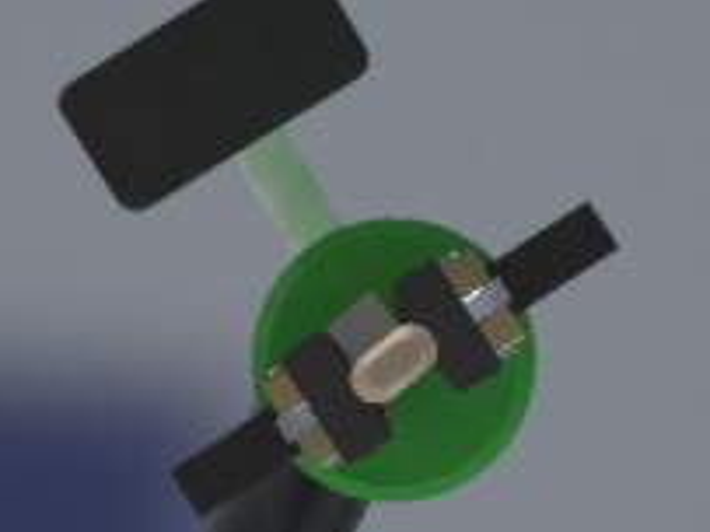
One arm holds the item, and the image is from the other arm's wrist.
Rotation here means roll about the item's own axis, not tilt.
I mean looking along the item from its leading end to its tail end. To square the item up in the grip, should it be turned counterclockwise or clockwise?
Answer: Clockwise

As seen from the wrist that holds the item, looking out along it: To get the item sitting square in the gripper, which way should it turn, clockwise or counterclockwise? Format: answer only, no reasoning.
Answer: Counterclockwise

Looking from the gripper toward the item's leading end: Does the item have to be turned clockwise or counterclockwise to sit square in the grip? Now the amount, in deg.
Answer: Counterclockwise, 6.1 deg

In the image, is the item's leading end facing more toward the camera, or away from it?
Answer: Toward

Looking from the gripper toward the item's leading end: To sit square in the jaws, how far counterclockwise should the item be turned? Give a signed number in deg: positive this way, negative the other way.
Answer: 6.1
